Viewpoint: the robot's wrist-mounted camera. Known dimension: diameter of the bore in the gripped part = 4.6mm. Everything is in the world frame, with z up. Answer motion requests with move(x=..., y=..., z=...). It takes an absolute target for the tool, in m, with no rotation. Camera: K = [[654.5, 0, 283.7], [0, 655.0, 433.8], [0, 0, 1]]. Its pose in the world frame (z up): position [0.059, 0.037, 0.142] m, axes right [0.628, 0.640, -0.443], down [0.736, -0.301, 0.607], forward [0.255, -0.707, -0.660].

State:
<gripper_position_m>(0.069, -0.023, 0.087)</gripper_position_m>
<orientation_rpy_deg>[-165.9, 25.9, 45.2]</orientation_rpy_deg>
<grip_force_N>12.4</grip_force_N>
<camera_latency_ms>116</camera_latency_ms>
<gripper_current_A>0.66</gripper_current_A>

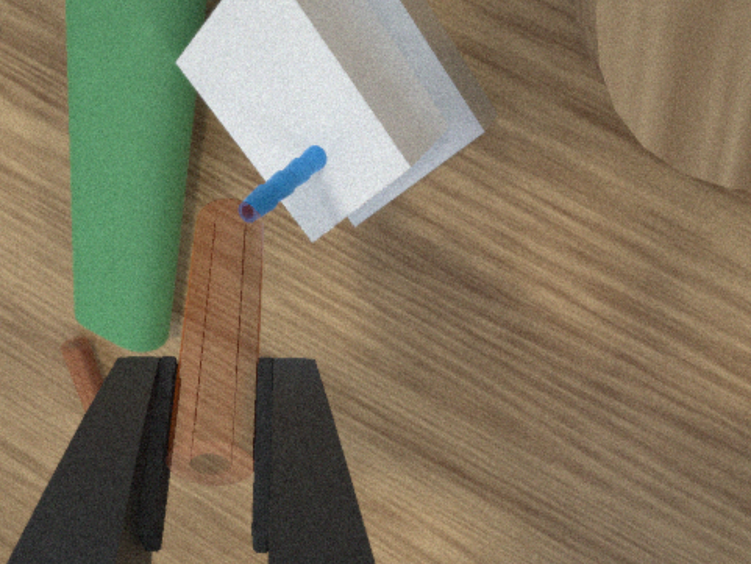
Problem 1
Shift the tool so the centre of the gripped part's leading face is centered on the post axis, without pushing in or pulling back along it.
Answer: move(x=0.069, y=-0.023, z=0.087)
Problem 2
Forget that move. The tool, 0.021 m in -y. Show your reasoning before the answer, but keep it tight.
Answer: Now at (0.069, -0.023, 0.087)
Move by (0.000, -0.021, 0.000)
x: 0.069 + 0.000 = 0.069
y: -0.023 - 0.021 = -0.044
z: 0.087 + 0.000 = 0.087
So: move(x=0.069, y=-0.044, z=0.087)
